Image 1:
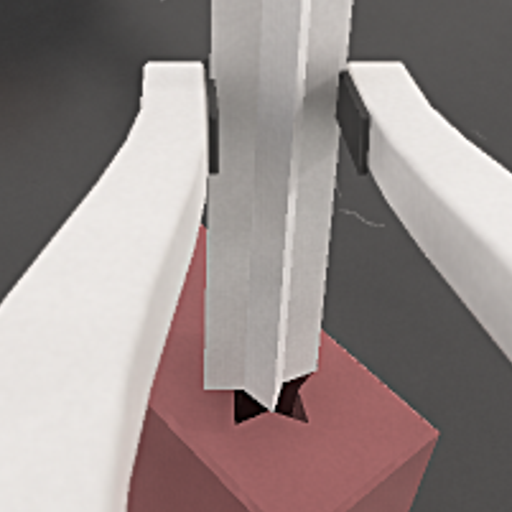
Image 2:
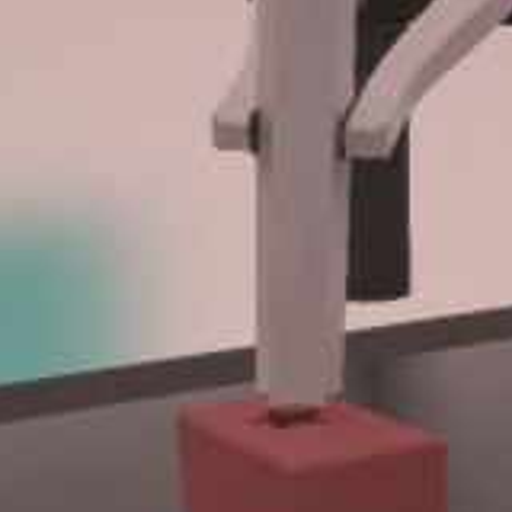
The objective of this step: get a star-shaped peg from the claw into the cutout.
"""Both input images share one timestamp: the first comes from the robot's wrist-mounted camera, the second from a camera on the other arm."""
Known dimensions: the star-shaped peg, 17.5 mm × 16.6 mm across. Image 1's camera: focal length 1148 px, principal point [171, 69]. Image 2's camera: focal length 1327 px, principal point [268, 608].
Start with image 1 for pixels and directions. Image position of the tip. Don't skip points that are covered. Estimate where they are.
[255, 370]
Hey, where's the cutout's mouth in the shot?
[264, 381]
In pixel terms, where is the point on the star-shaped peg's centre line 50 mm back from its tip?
[270, 95]
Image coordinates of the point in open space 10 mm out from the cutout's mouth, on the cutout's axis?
[274, 339]
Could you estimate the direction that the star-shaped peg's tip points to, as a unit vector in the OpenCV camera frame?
[0.00, 0.84, 0.54]
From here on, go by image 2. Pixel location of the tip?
[298, 398]
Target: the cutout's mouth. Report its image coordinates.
[288, 418]
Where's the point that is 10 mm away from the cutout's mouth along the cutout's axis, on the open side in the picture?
[285, 368]
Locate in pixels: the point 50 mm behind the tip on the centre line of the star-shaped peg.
[303, 136]
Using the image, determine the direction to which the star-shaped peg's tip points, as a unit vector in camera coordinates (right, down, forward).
[-0.01, 0.88, 0.47]
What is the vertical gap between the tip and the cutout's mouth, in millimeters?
3.8 mm
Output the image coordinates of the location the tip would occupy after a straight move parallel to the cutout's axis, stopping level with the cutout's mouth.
[299, 417]
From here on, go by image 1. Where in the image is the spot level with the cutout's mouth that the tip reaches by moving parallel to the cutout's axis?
[251, 386]
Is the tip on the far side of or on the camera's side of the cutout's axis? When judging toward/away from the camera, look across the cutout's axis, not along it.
camera's side
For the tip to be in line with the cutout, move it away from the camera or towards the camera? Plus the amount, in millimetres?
away, 1.4 mm
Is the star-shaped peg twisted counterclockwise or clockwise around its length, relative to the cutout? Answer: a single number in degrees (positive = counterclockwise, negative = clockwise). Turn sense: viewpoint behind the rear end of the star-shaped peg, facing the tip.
-28
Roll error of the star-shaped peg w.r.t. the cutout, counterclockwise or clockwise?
clockwise
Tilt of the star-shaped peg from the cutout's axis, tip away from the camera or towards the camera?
towards
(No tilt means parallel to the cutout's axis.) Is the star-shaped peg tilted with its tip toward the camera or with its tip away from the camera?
It's tilted 3° with its tip toward the camera.
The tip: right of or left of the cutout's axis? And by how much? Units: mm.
left, 1.8 mm
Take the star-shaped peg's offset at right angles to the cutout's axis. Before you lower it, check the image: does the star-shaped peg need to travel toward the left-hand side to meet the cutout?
No
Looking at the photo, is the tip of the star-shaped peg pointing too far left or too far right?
It's pointing too far right.
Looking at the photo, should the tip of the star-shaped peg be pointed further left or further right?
It should be pointed further left.
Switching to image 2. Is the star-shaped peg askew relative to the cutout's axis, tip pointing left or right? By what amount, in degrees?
left, 4 deg
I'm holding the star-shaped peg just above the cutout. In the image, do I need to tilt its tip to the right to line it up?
Yes
